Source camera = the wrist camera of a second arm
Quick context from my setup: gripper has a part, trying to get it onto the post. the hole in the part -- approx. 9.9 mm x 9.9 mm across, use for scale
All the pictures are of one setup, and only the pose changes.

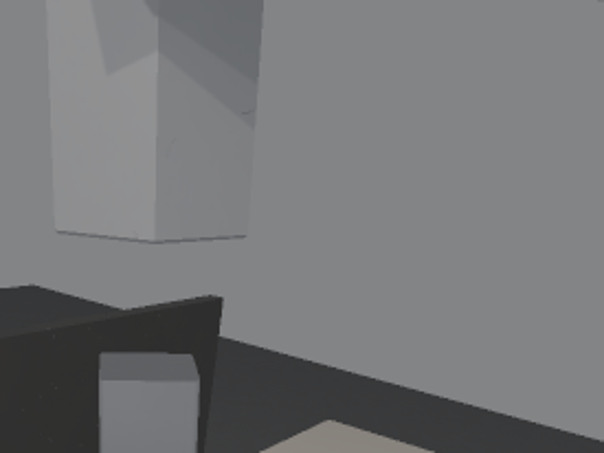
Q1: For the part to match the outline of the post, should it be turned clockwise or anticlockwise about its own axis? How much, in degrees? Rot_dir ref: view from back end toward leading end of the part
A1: 0°
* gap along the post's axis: 12.8 mm

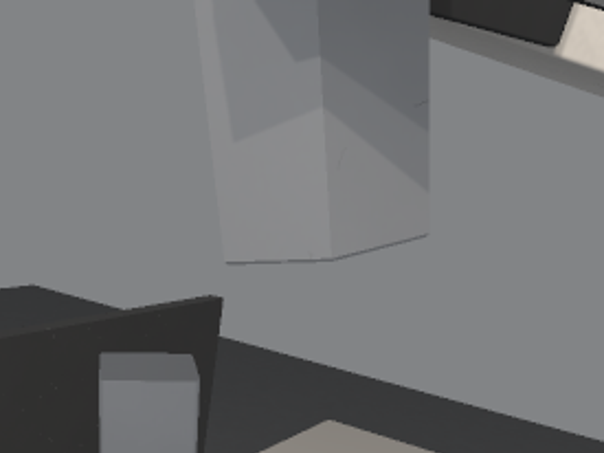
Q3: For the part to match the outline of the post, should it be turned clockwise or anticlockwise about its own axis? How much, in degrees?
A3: anticlockwise, 8°
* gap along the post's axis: 12.7 mm

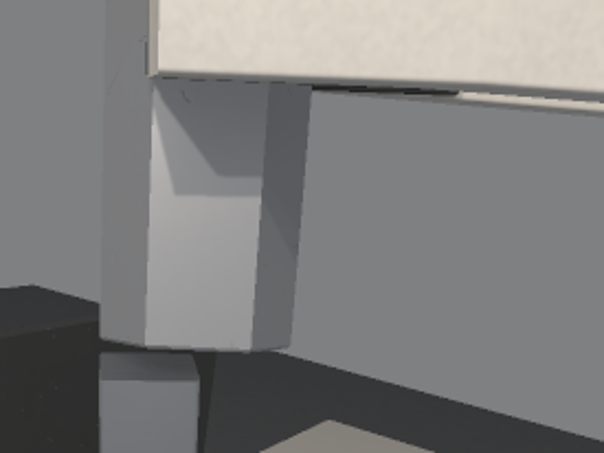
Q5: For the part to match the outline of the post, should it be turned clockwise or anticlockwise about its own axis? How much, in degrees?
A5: clockwise, 26°
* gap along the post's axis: 1.7 mm

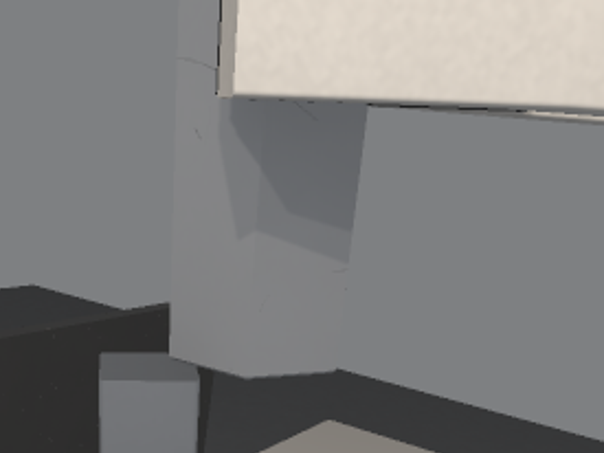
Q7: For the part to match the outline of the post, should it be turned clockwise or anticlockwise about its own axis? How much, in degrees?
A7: anticlockwise, 15°
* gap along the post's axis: 0.2 mm

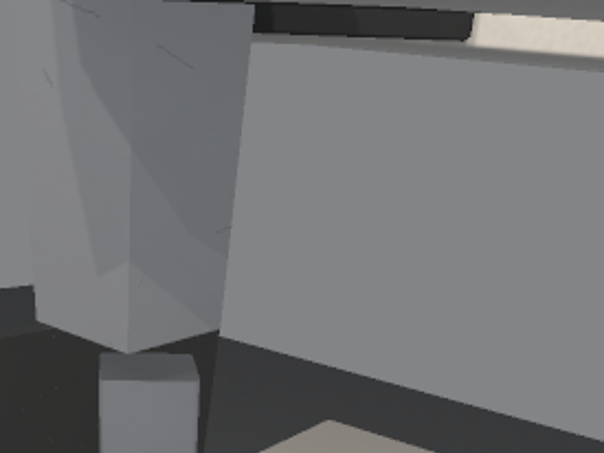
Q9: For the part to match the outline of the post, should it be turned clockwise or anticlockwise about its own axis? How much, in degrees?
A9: anticlockwise, 2°
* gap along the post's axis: 6.3 mm

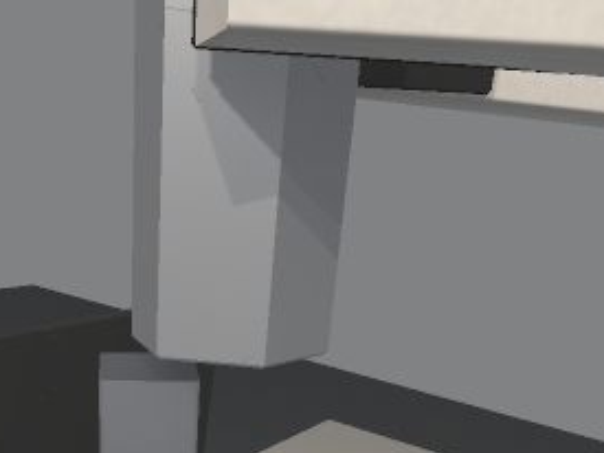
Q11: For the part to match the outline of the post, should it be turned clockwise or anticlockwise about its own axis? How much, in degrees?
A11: clockwise, 12°
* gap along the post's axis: 2.6 mm
